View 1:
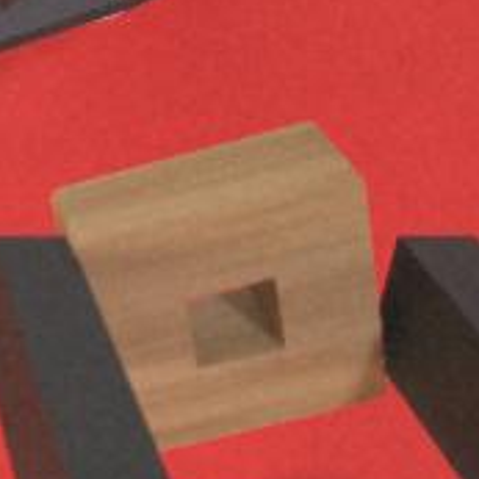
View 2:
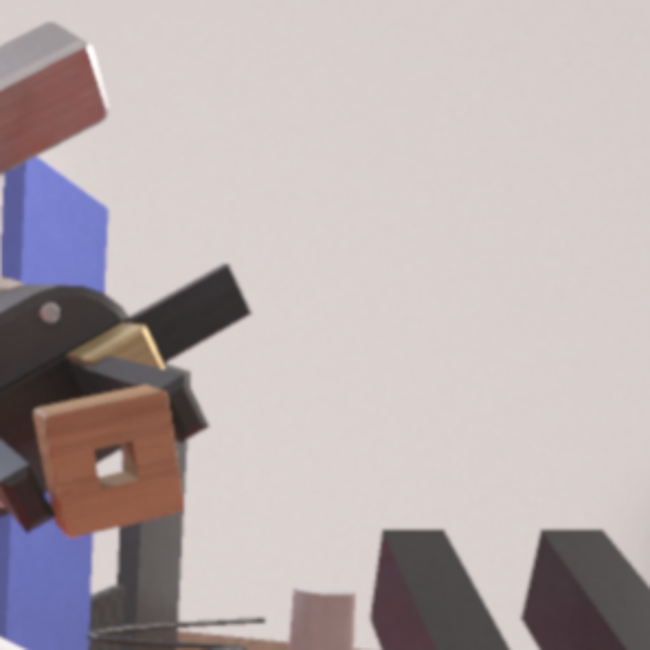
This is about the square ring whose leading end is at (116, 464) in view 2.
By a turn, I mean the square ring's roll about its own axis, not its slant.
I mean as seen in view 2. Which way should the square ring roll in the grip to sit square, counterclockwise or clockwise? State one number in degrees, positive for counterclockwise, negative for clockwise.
+18
